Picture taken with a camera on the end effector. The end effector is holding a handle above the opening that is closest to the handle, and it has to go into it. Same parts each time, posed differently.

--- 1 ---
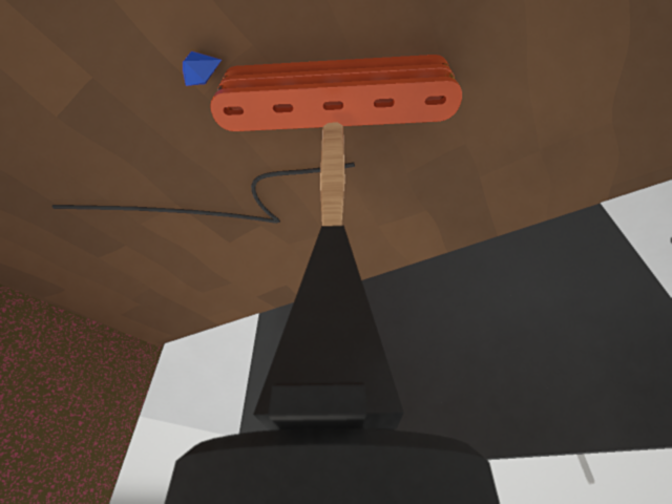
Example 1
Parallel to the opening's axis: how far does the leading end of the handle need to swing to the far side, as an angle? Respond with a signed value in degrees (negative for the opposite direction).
0

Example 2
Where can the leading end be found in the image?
(333, 124)

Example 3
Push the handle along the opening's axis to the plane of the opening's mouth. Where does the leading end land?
(333, 105)

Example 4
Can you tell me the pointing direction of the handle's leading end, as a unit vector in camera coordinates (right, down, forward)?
[0.00, -0.78, 0.63]

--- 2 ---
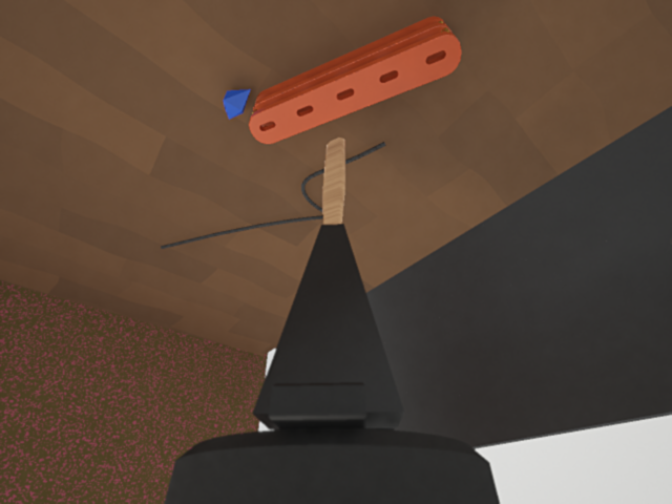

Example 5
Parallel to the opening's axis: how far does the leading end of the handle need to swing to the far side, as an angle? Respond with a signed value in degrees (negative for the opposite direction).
-5

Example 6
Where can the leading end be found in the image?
(335, 141)

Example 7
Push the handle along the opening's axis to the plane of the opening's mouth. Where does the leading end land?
(334, 99)

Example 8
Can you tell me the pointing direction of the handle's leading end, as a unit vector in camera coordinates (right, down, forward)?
[0.02, -0.71, 0.71]
